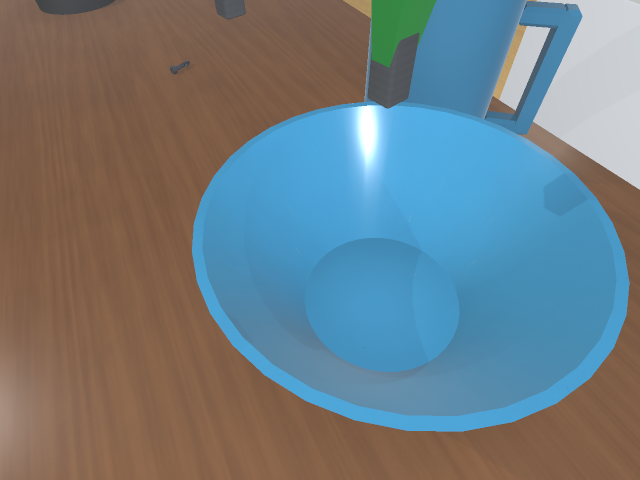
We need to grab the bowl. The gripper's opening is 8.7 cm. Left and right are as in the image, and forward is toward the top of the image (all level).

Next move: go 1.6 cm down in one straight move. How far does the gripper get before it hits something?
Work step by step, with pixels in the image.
Path of the gripper's tip: (297, 49) to (299, 87)
Height above the table: 9.7 cm to 8.2 cm
Nothing is in the way.
Answer: All the way
